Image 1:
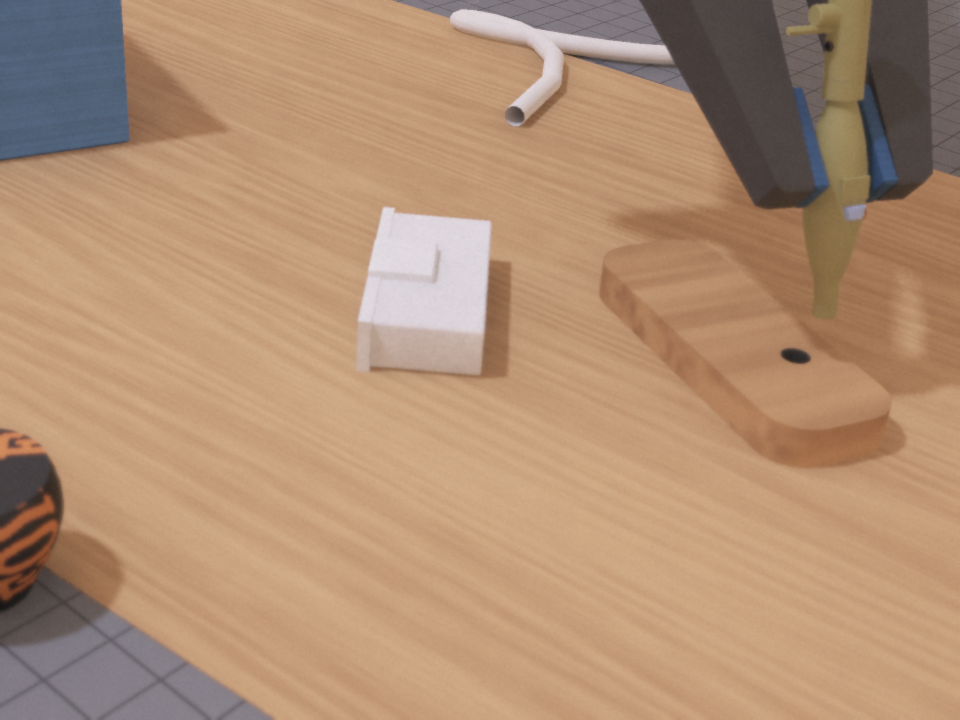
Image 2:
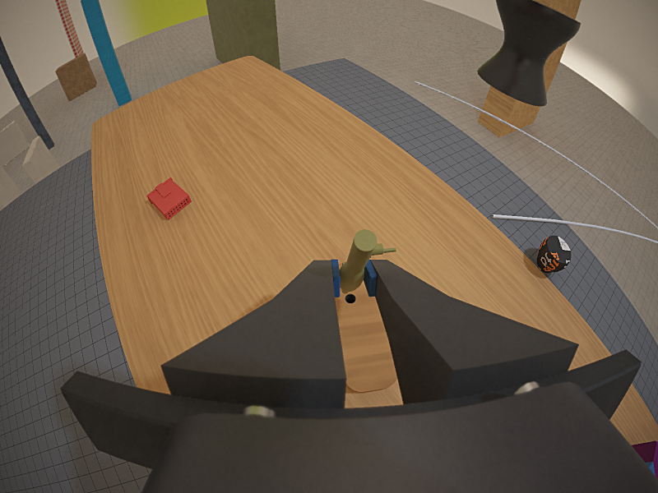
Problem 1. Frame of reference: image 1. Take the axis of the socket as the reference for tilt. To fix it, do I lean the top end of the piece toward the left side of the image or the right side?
Right side

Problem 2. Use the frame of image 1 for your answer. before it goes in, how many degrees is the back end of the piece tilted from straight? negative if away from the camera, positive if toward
-9°

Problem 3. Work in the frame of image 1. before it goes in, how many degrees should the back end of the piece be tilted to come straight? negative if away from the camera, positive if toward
+9°

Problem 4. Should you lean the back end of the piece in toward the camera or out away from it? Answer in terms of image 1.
toward

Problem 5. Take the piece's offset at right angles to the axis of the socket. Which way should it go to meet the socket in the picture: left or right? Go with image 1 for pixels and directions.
Left

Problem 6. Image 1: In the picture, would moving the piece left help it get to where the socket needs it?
Yes

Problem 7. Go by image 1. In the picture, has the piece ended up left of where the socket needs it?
No
